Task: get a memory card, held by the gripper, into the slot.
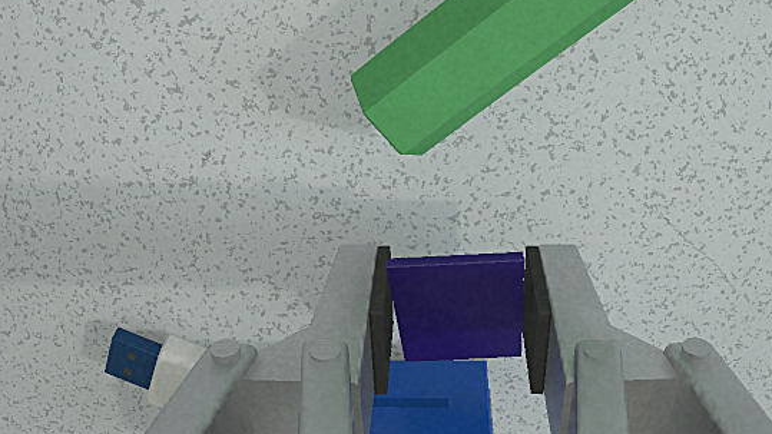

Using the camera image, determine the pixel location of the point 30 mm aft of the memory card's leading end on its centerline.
(455, 266)
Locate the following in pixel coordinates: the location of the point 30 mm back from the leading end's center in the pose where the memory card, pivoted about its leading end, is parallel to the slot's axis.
(465, 228)
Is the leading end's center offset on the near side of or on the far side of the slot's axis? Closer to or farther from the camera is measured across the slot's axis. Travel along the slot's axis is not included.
far side
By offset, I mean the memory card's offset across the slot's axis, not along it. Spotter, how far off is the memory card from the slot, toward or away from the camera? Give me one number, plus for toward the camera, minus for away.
-6 mm
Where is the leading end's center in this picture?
(463, 355)
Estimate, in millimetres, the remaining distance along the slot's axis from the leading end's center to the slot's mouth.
8 mm
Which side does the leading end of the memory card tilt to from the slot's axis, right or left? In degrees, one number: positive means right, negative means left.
4
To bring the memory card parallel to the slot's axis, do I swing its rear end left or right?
right
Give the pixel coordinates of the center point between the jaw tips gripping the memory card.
(457, 285)
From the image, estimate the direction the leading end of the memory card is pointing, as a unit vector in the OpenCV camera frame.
[0.07, 0.66, 0.75]
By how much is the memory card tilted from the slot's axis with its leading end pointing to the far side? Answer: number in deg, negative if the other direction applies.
20
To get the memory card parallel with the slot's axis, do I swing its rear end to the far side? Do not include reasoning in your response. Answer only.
yes
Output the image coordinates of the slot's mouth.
(388, 402)
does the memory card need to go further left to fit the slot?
yes
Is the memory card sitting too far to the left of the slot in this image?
No
